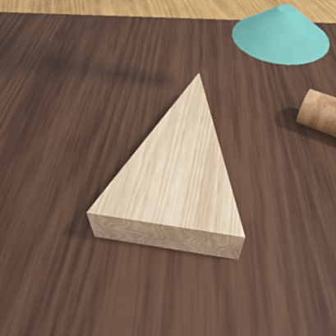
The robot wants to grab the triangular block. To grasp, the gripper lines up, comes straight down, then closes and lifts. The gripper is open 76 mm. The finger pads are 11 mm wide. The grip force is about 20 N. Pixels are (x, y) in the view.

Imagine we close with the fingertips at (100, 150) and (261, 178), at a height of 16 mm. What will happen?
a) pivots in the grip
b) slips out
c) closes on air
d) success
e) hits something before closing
d
